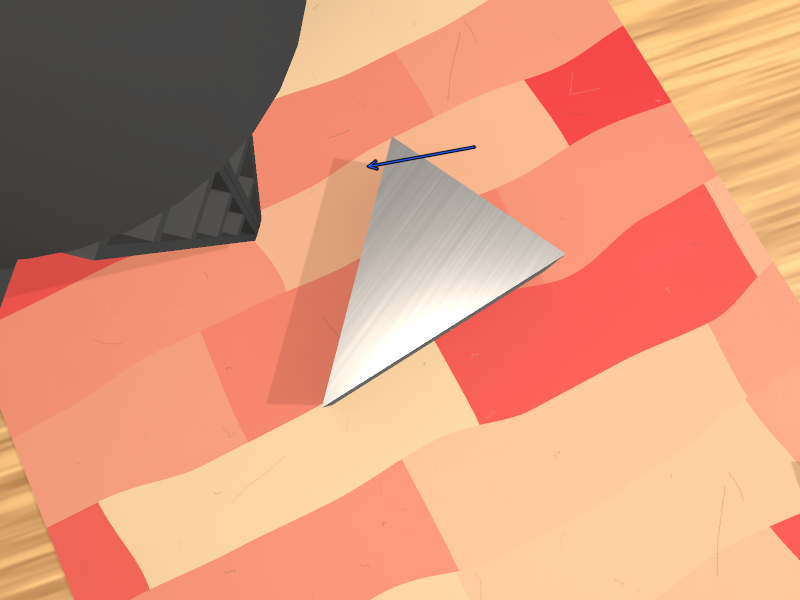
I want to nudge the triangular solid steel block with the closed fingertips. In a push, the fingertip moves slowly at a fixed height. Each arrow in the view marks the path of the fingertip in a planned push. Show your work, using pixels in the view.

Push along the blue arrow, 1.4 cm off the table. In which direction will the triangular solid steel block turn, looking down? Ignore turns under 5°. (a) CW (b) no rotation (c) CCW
Center of mass: [425, 270]
Path: [474, 147] to [368, 166]
Looking along the push, its line passes 3.7 cm right of the center of mass.
Pushing on the right turns it counterclockwise.
Answer: c
